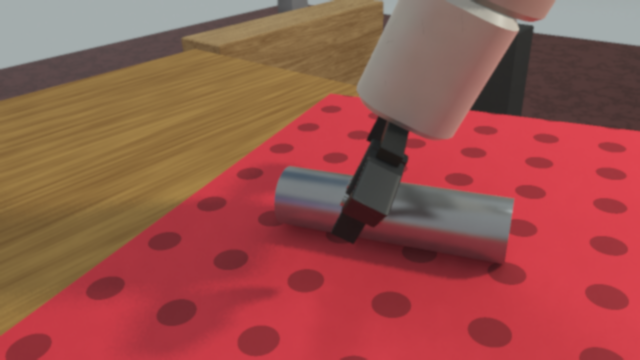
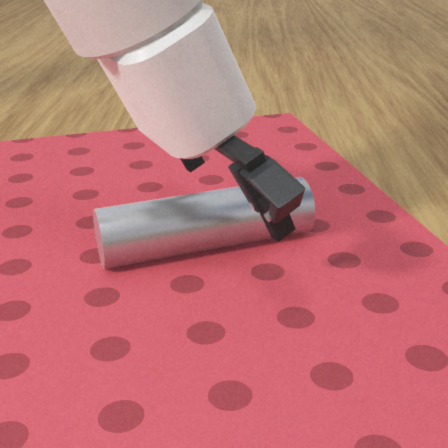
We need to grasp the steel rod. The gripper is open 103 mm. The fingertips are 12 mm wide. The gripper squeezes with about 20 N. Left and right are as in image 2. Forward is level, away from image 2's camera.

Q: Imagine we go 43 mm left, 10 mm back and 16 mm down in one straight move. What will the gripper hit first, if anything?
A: Nothing
